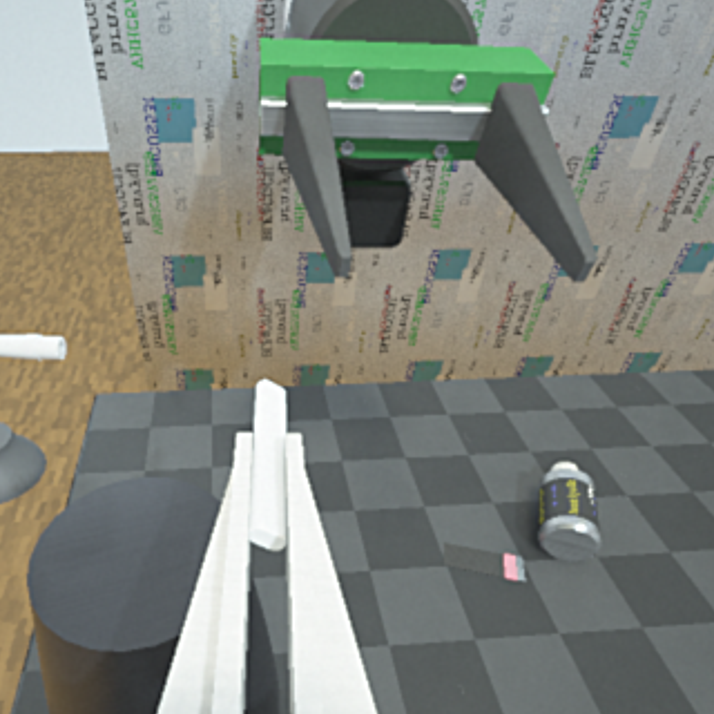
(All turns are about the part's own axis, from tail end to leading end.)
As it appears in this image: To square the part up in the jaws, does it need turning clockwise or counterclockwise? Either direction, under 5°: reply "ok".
counterclockwise
